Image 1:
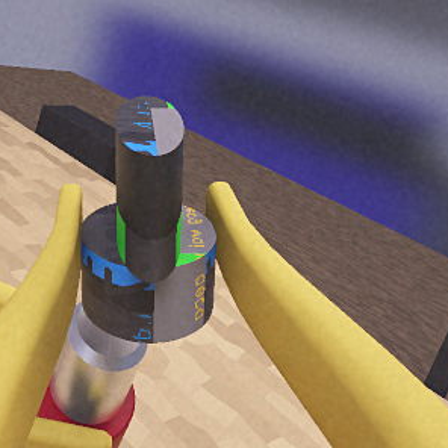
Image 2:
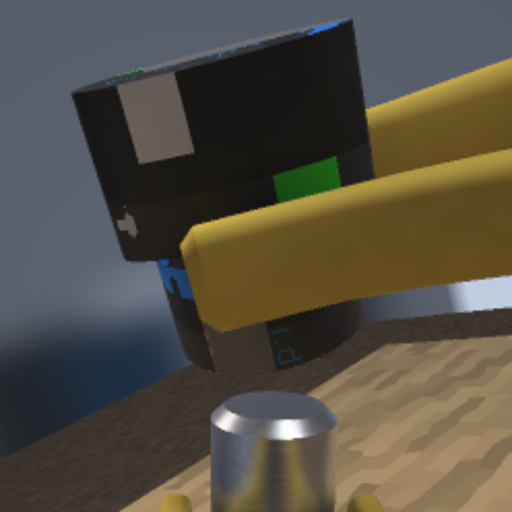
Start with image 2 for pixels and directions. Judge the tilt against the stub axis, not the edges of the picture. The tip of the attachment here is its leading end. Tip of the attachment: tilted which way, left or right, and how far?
12° to the right
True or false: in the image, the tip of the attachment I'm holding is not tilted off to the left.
True
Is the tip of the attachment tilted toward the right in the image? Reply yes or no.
yes
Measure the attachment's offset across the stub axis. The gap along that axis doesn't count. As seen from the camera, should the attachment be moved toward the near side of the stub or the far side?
near
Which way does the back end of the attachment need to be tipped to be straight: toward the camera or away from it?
The back end needs to be tipped away from the camera.
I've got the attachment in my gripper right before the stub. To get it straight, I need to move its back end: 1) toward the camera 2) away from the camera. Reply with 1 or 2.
2
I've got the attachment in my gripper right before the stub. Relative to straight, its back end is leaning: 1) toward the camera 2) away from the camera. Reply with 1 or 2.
1
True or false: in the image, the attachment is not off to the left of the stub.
False
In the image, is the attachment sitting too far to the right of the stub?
No
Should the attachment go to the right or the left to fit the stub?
It should go to the right.
